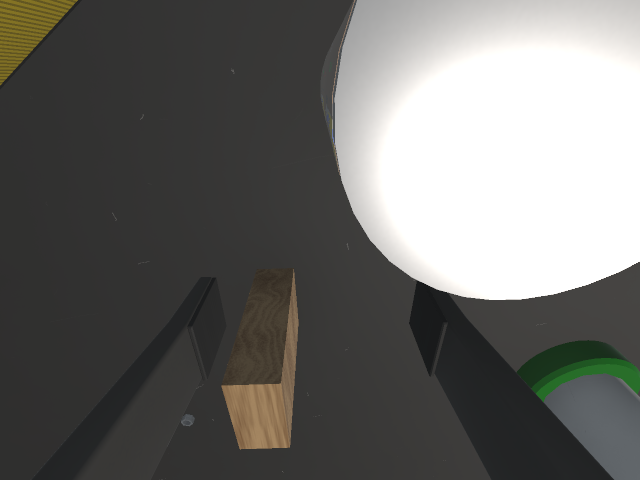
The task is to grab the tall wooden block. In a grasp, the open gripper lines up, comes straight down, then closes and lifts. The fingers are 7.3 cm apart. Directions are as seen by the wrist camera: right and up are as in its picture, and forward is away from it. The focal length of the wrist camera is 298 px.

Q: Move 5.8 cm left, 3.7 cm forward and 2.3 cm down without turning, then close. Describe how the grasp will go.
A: A finger hits the tall wooden block on the way in.

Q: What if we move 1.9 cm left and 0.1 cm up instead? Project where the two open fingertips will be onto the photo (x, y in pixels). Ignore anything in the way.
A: (172, 300) and (363, 297)

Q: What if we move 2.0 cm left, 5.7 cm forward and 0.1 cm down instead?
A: (219, 282) and (346, 280)

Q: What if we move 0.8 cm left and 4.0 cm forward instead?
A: (231, 286) and (372, 284)

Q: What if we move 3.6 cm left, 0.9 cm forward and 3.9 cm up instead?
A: (142, 202) and (319, 200)
